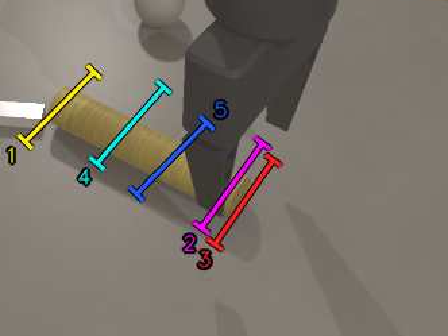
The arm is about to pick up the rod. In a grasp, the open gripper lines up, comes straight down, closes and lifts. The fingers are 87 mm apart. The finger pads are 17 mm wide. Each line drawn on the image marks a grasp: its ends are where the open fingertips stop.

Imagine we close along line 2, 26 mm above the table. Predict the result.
It slips out of the fingers as they lift.
